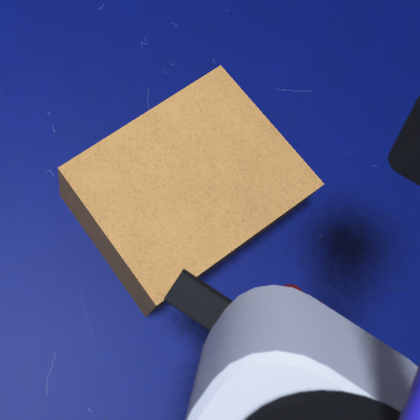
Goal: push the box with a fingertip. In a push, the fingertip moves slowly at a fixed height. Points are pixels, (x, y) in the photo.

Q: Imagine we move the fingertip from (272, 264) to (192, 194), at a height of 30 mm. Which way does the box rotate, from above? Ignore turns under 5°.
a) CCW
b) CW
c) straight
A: c
